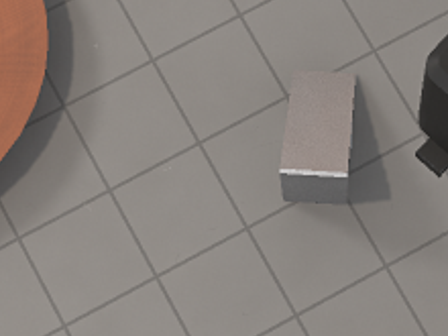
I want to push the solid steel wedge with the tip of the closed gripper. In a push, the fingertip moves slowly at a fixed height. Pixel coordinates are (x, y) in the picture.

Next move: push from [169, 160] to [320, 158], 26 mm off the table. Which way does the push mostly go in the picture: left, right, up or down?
right

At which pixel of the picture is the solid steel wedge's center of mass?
[317, 146]

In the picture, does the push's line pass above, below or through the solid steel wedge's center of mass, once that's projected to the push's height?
Below it

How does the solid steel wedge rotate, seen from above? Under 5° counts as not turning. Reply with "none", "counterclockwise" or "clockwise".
counterclockwise
